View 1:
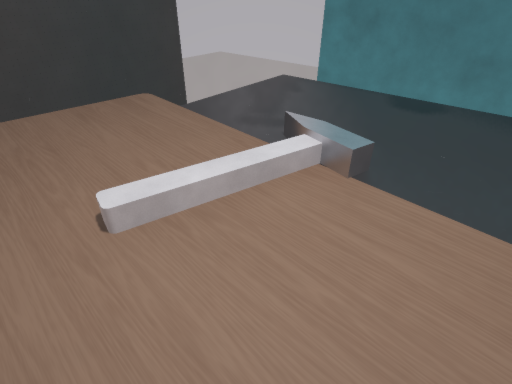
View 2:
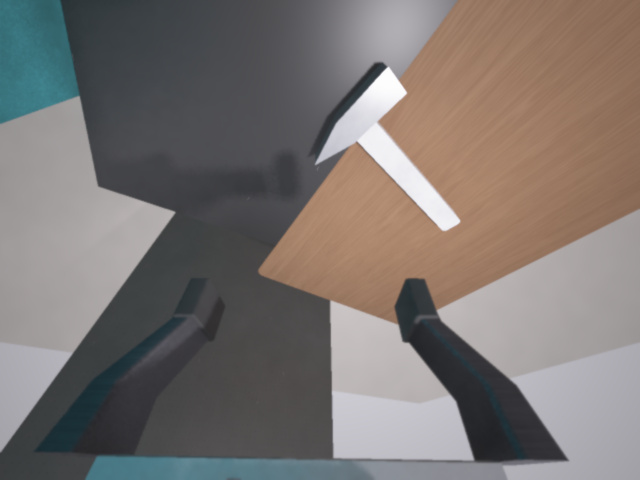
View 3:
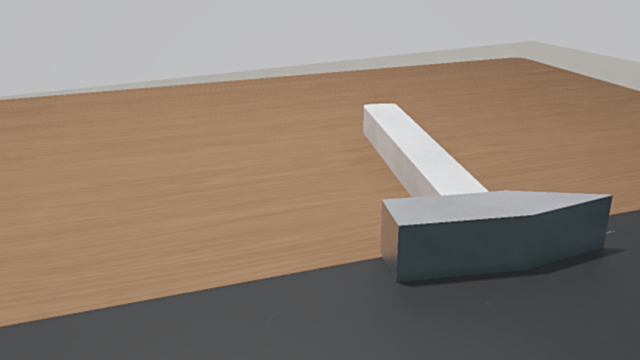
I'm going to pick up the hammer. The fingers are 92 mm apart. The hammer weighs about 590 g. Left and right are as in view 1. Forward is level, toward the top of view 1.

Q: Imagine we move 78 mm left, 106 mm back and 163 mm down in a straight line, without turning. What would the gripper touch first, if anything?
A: Nothing
